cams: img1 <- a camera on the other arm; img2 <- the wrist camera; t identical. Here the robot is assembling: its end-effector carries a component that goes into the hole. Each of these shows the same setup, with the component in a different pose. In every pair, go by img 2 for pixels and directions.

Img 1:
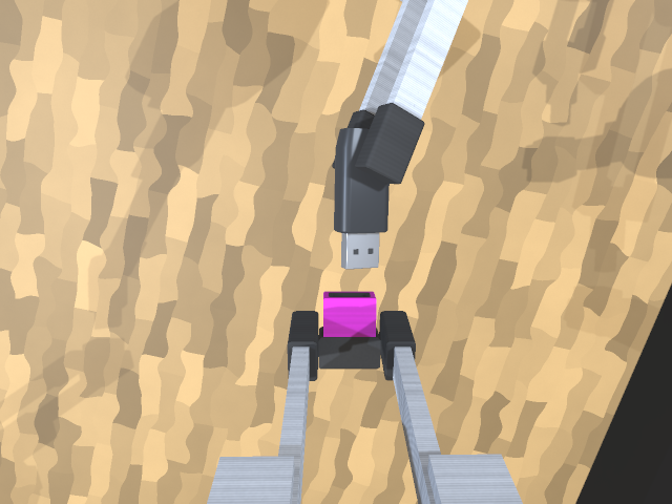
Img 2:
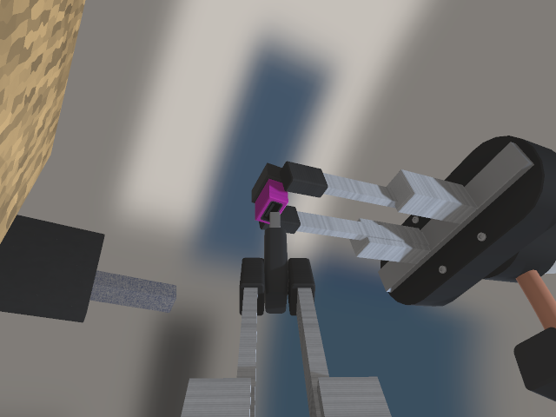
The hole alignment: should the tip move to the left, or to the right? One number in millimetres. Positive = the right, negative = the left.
-1.3
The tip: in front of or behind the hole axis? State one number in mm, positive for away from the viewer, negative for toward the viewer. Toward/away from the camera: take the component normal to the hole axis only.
-3.2
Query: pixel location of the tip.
[274, 221]
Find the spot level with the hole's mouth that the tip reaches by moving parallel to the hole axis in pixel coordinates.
[273, 207]

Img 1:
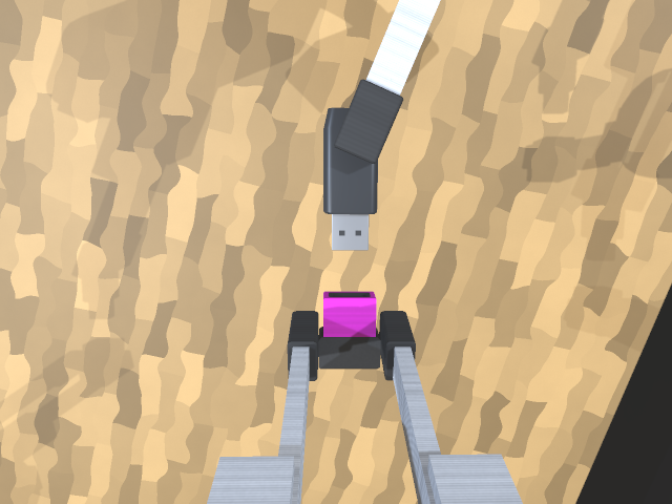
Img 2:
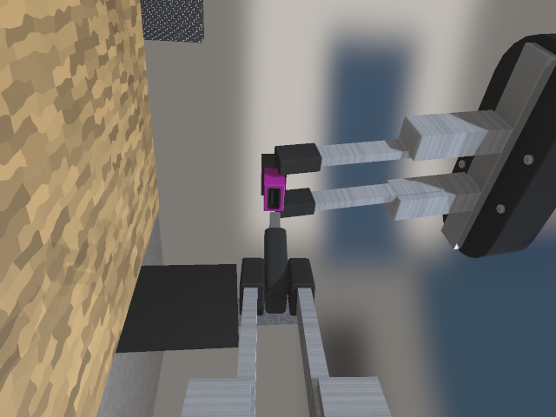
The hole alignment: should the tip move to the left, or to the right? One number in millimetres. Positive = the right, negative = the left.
0.0
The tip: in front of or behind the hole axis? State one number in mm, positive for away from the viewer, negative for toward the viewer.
0.0
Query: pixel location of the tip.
[274, 221]
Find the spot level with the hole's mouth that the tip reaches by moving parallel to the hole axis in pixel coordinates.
[274, 198]

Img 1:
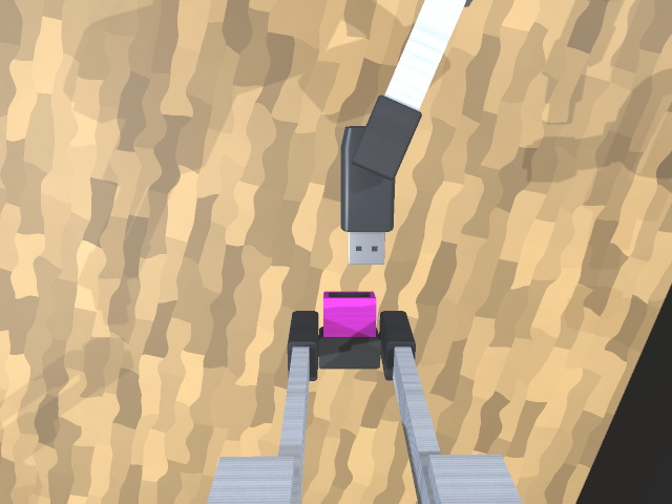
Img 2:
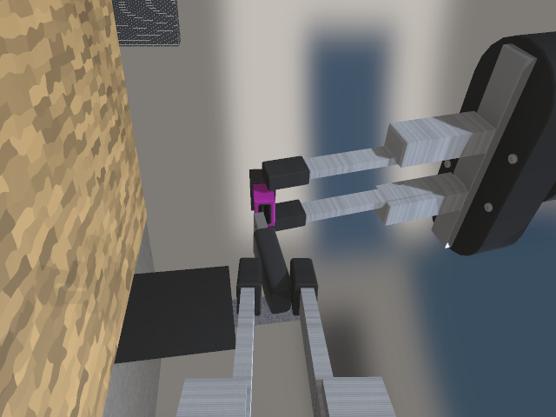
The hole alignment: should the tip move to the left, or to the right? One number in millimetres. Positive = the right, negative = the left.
3.3
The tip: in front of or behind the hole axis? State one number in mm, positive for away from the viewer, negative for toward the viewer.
-5.9
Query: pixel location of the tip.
[258, 221]
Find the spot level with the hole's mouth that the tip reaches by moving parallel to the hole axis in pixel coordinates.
[257, 206]

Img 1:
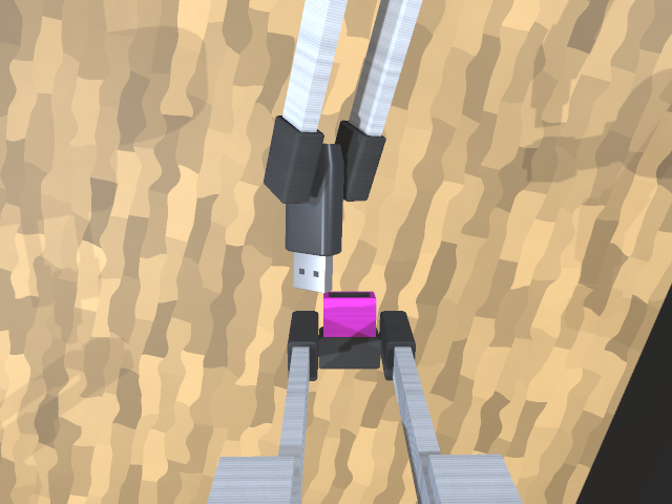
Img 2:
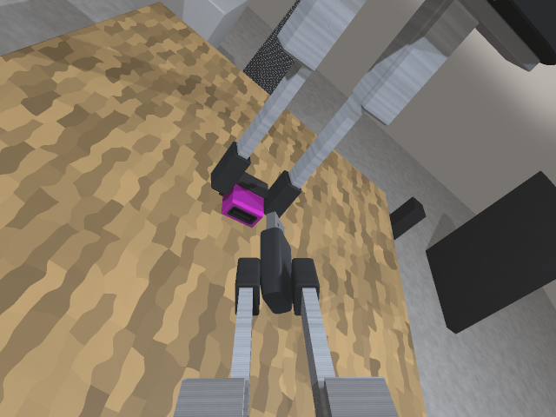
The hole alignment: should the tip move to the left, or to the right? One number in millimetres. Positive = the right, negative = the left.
-15.3
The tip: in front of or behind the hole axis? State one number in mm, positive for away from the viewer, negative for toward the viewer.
-1.2
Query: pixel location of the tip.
[275, 221]
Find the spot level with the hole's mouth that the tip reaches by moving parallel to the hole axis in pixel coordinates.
[275, 214]

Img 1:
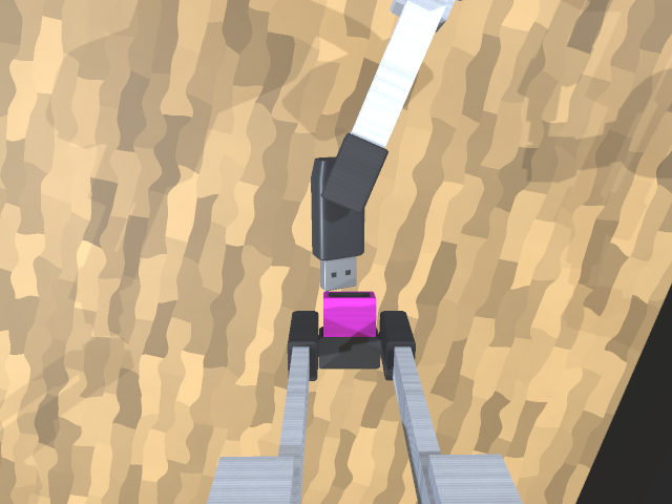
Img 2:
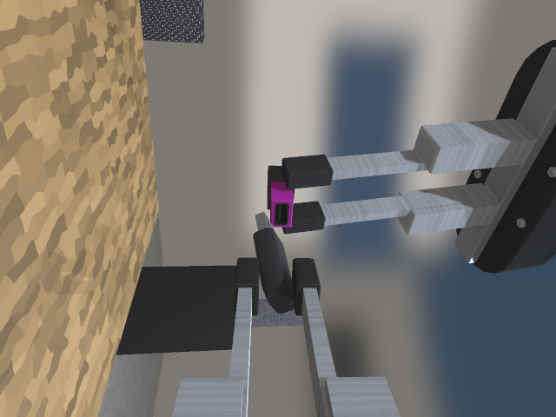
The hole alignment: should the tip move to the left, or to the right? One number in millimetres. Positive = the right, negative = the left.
7.9
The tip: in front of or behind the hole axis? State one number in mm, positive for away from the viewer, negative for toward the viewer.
3.2
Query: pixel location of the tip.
[264, 221]
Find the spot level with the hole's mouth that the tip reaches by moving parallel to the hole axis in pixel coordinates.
[264, 219]
